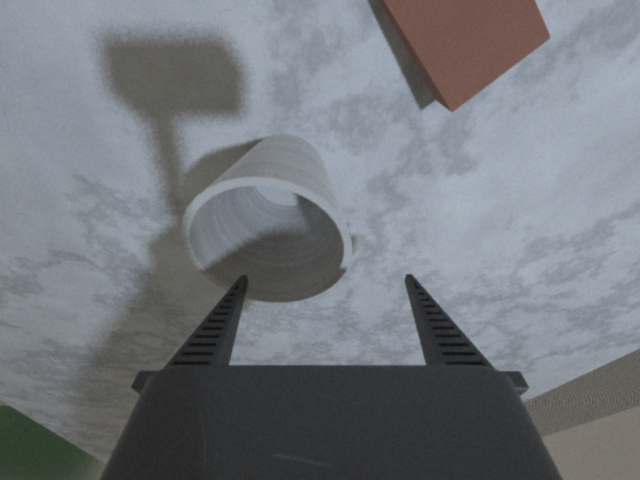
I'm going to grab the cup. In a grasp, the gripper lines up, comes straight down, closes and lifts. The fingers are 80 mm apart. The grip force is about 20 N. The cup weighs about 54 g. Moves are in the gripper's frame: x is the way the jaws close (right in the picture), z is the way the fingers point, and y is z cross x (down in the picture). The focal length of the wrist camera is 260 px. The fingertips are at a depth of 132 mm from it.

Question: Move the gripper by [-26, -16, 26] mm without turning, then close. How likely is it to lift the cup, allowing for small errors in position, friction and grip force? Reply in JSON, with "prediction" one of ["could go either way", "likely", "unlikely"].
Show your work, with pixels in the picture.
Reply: Open fingertips: [204, 223] and [351, 222]
Their height above the table: 49 mm
Way in: clear.
The fingers overlap it by 28 mm from their tips.
Width at the pads: 74 mm
Once gripped, the pads press on it about 5° from head-on.
Weight: about 54 g
Center of mass: [280, 203], 5 mm horizontally from the middle of where it's gripped
The pads can hold that.
Answer: {"prediction": "likely"}

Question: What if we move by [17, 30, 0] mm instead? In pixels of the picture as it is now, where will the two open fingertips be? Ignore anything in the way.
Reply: [286, 311] and [424, 311]

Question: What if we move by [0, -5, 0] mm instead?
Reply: [245, 271] and [407, 270]

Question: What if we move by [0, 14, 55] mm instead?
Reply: [268, 232] and [382, 230]
